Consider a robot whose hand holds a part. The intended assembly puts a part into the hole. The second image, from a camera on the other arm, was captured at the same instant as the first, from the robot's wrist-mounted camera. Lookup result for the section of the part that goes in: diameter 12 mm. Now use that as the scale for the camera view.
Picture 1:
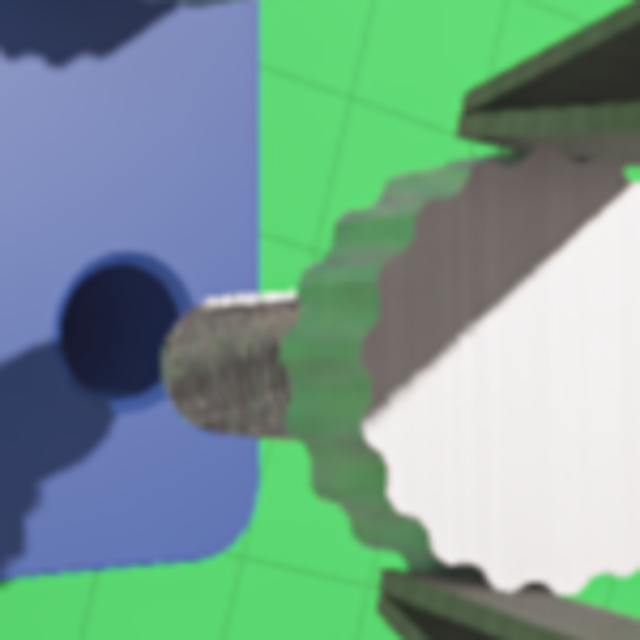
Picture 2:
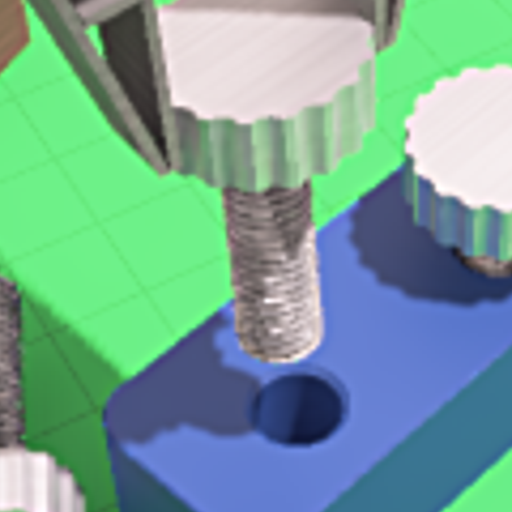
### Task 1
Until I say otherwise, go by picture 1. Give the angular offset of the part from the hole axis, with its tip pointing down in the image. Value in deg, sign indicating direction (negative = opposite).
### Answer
+2

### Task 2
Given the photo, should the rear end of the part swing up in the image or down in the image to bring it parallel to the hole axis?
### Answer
Down

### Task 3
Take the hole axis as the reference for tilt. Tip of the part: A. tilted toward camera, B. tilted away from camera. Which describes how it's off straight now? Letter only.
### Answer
B

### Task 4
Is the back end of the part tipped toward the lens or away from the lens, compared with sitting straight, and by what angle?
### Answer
Toward the lens, 5°

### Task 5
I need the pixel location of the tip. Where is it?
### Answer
(221, 366)

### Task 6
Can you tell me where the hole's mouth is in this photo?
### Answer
(126, 332)

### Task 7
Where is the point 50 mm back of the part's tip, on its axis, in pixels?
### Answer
(556, 371)

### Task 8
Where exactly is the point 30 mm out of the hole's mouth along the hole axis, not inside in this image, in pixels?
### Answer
(300, 347)

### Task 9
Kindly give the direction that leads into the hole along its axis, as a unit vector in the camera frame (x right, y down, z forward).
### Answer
[-0.43, -0.10, 0.90]

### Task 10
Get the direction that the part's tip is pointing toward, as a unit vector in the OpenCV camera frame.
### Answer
[-0.35, -0.05, 0.93]

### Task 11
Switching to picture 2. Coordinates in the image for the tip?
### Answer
(279, 334)

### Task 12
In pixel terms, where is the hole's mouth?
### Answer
(297, 404)

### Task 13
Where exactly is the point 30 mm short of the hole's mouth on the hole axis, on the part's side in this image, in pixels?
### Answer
(290, 271)

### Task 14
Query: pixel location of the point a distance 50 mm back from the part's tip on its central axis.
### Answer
(253, 44)

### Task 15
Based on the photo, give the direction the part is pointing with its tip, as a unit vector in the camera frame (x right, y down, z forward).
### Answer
[0.07, 0.71, 0.70]

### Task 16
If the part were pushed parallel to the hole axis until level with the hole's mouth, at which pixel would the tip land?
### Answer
(284, 412)

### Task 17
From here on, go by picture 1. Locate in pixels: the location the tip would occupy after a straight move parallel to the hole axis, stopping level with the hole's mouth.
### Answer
(122, 356)

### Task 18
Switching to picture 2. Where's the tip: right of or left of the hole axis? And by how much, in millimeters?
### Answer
Left, 2 mm

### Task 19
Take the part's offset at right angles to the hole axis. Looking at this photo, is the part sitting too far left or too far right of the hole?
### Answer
It's sitting too far left.
